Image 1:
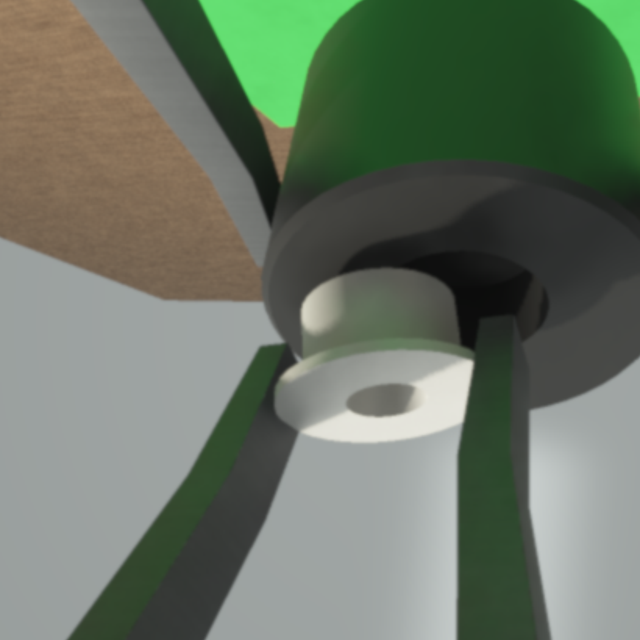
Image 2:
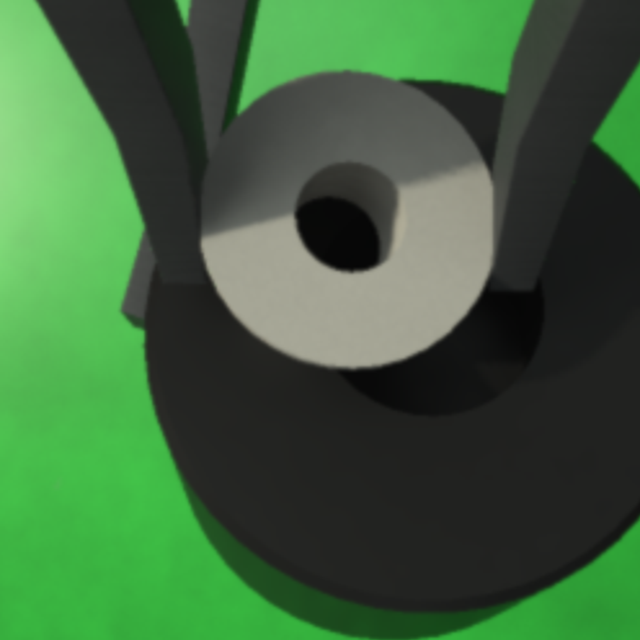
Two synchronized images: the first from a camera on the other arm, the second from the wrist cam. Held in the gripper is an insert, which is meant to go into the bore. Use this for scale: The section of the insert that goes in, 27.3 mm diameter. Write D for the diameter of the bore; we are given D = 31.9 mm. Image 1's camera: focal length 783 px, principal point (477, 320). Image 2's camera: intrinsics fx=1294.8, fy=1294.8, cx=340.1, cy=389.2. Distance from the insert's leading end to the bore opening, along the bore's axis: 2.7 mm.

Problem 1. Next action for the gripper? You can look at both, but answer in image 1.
Tilt the insert's back end 9° left and 6° toward the camera, pivoting on its leading end. Move the insert 15 mm right. Then push it straight in.
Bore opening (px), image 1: (463, 307)
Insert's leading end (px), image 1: (379, 310)
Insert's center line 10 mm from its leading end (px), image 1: (383, 360)
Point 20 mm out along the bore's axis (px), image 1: (460, 401)
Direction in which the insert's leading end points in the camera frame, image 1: [-0.13, -0.87, 0.48]
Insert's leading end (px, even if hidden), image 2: (330, 246)
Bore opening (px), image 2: (429, 303)
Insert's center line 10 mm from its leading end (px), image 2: (341, 230)
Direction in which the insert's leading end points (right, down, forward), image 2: [-0.15, 0.09, 0.99]
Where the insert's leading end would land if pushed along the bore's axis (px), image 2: (329, 253)
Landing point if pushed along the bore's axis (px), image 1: (380, 298)
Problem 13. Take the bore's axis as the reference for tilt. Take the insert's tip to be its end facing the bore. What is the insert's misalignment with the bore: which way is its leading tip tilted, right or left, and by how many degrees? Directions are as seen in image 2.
Left, 8 degrees
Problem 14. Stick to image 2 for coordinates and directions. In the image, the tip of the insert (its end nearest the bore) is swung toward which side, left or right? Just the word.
left
